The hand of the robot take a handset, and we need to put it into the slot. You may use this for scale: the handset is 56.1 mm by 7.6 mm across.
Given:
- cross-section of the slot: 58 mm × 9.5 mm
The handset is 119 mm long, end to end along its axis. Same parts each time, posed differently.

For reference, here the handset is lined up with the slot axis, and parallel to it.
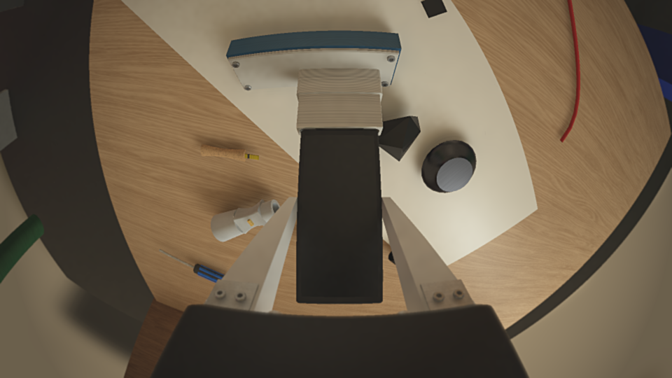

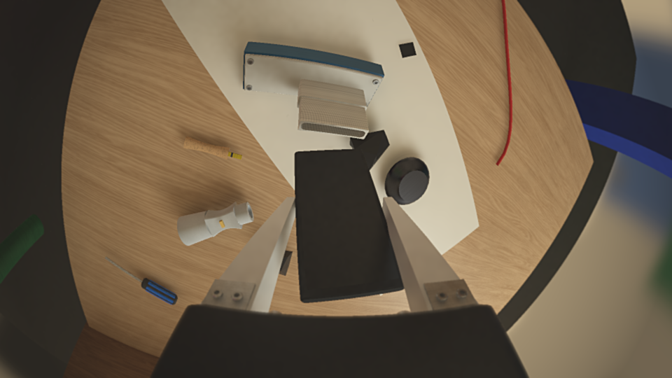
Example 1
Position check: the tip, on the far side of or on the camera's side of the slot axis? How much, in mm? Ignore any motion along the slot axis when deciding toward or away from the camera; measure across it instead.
0 mm
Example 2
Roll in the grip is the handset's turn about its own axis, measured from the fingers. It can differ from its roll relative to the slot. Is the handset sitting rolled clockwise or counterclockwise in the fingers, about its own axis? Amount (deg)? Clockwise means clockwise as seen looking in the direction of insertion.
Clockwise, 3.4 degrees
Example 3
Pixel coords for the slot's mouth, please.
x=333, y=130
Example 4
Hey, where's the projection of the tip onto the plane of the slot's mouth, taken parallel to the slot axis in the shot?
x=327, y=130

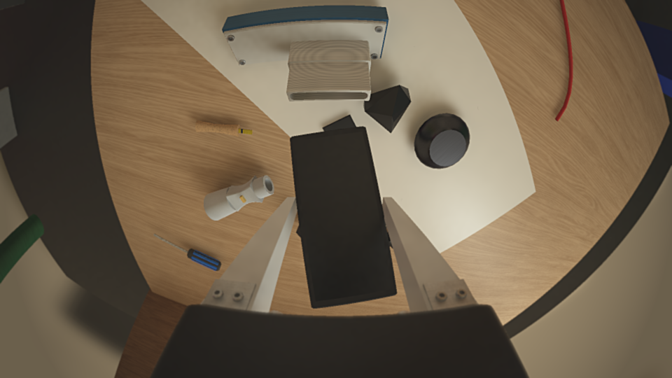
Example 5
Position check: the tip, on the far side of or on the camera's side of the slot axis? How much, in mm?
Far side, 9 mm
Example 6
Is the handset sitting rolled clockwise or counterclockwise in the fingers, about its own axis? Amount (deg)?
Counterclockwise, 0.1 degrees
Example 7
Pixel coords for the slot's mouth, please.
x=328, y=95
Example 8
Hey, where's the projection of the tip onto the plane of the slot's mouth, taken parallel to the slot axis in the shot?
x=328, y=102

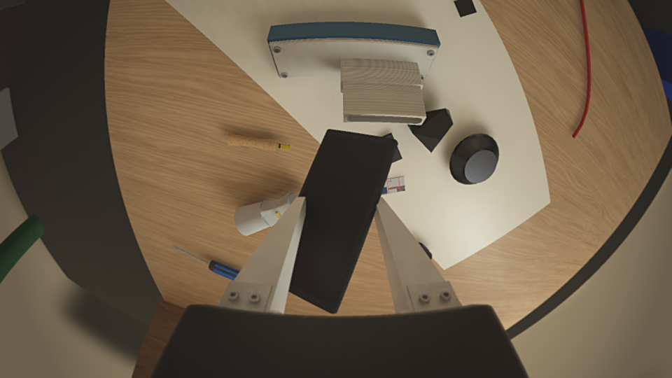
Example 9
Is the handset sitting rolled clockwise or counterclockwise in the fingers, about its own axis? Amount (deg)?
Counterclockwise, 22.2 degrees
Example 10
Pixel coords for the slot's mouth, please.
x=384, y=119
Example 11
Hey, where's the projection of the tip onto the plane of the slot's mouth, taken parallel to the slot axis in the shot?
x=360, y=119

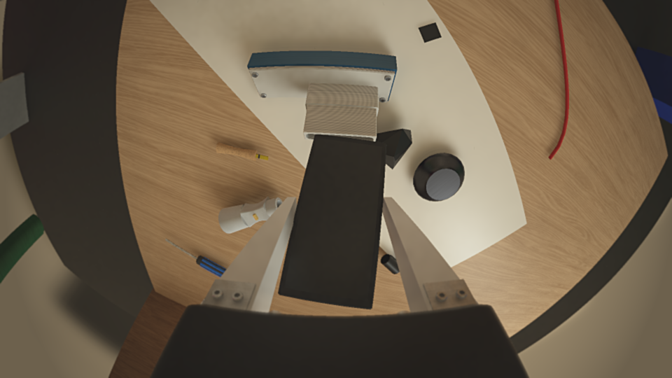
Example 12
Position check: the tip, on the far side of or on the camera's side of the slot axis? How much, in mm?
Camera's side, 17 mm
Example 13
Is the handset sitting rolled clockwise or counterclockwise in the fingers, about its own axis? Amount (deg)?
Clockwise, 1.3 degrees
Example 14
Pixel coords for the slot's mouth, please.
x=339, y=137
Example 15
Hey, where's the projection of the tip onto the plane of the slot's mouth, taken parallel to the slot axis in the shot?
x=351, y=128

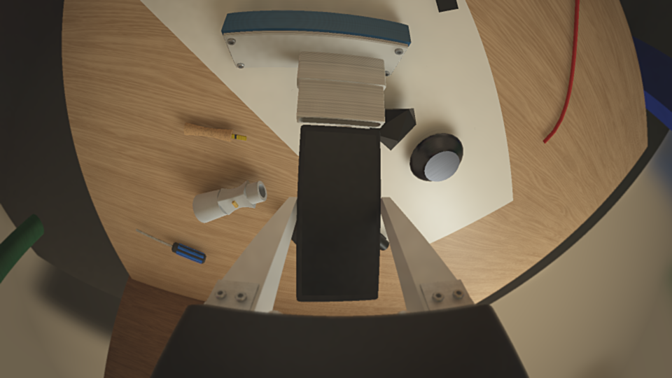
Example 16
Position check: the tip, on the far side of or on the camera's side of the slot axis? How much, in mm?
0 mm
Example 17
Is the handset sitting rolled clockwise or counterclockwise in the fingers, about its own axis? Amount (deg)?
Clockwise, 7.8 degrees
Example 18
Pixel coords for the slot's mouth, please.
x=340, y=121
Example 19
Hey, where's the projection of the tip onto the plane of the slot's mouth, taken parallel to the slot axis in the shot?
x=341, y=122
